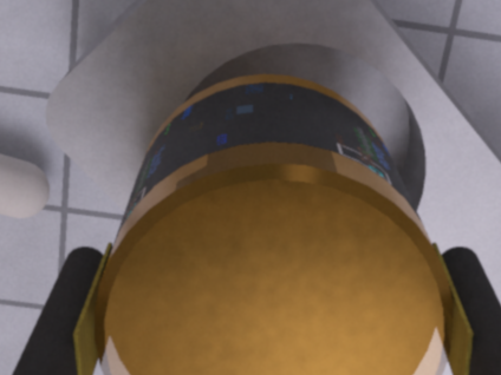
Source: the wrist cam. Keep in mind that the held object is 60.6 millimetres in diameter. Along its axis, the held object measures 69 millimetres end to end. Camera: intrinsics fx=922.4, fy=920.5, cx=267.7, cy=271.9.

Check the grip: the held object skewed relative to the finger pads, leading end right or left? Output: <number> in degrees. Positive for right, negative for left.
-1

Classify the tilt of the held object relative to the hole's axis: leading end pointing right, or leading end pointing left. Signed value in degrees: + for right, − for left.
-1

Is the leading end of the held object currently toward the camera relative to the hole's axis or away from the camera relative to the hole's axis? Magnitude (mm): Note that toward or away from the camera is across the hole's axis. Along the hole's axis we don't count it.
away, 3.1 mm

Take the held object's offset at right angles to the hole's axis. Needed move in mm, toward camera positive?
3.1 mm

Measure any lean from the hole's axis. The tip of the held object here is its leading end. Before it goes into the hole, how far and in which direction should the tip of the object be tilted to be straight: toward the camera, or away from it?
2° toward the camera

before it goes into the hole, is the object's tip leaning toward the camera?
no

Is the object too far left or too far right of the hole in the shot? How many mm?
Left, 6.8 mm

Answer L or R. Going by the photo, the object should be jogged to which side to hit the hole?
R

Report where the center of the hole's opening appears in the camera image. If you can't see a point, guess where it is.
(294, 174)

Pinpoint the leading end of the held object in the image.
(267, 200)

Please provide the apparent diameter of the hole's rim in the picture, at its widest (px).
262 px

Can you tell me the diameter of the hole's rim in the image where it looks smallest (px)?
246 px

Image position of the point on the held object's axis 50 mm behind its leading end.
(272, 291)

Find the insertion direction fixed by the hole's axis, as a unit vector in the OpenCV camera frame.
[0.00, -0.44, 0.90]

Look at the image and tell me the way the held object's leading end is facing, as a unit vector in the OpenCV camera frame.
[-0.02, -0.41, 0.91]

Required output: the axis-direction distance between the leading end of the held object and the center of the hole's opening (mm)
8.5 mm

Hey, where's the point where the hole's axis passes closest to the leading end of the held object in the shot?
(295, 187)

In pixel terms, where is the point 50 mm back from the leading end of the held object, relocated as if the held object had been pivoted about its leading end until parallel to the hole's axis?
(266, 298)

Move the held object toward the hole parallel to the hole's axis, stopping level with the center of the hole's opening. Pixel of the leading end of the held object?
(267, 188)
